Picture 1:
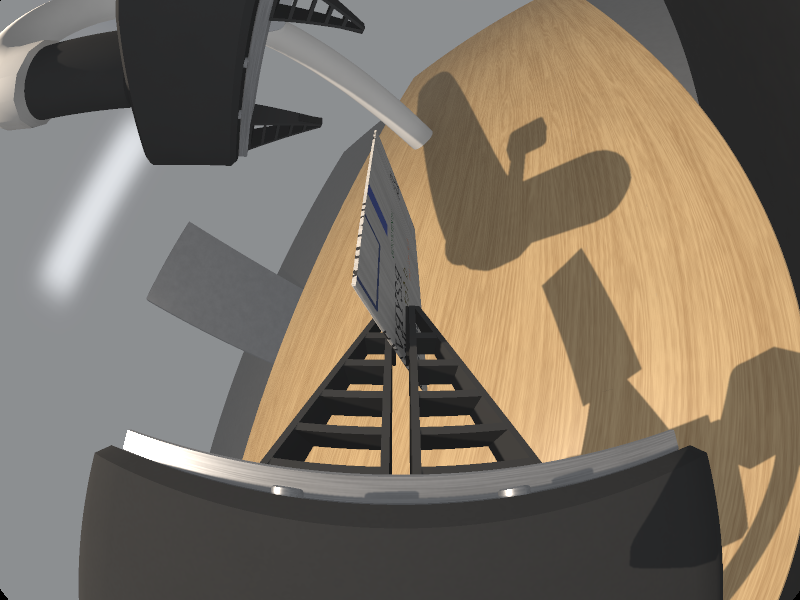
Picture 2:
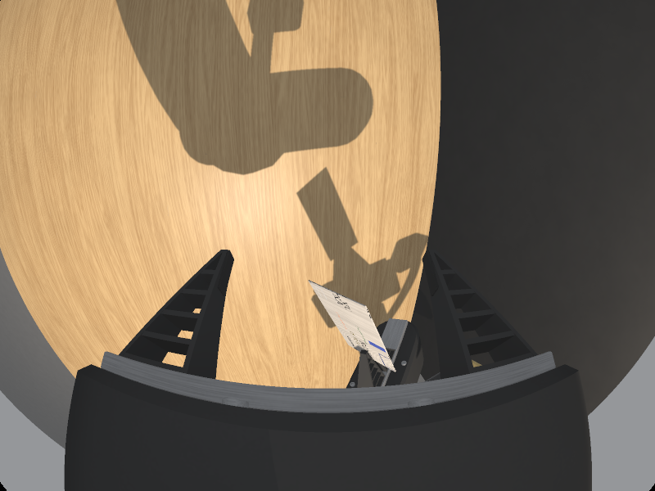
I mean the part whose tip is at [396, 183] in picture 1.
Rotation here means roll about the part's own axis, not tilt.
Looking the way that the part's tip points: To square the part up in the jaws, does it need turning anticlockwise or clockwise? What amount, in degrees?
18 degrees clockwise
